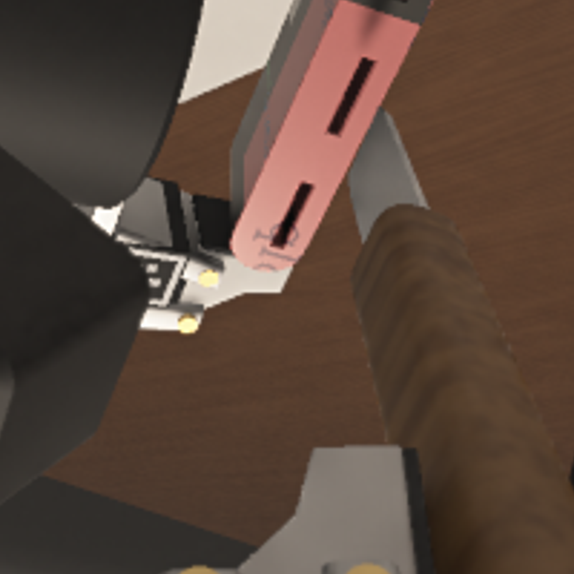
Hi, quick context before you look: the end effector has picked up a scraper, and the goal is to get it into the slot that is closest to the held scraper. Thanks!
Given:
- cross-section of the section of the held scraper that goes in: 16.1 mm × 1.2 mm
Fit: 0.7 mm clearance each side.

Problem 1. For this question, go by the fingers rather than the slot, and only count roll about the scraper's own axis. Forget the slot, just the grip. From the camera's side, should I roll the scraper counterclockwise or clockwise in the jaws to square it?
counterclockwise

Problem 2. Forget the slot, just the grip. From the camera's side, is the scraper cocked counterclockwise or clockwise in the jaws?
clockwise

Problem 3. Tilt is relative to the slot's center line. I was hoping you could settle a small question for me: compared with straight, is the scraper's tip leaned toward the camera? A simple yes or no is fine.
No

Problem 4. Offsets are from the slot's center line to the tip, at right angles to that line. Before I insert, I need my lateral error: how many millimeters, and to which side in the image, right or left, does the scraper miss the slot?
1.8 mm, right

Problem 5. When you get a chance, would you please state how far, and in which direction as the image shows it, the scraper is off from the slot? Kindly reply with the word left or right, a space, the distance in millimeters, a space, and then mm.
right 1.8 mm

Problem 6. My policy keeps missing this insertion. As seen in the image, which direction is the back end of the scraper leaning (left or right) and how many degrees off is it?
Right, 4 degrees

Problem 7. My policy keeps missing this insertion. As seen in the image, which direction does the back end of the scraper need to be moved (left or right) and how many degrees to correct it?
Left, 4 degrees
